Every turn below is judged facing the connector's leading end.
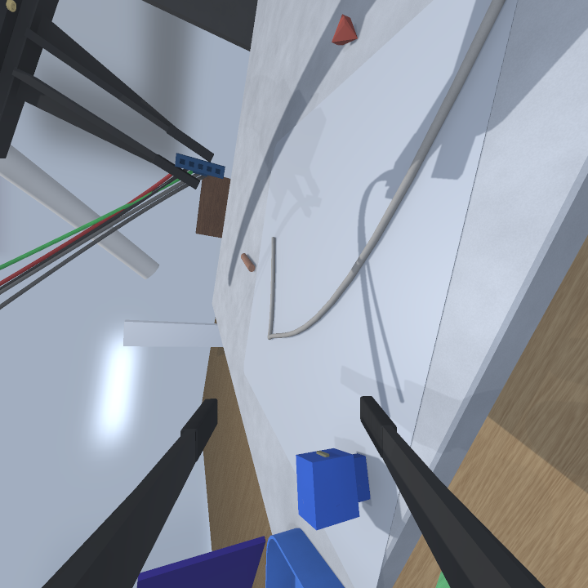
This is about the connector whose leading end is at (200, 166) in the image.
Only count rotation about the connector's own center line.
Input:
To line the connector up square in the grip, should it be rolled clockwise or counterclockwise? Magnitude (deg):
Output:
19.3 degrees clockwise
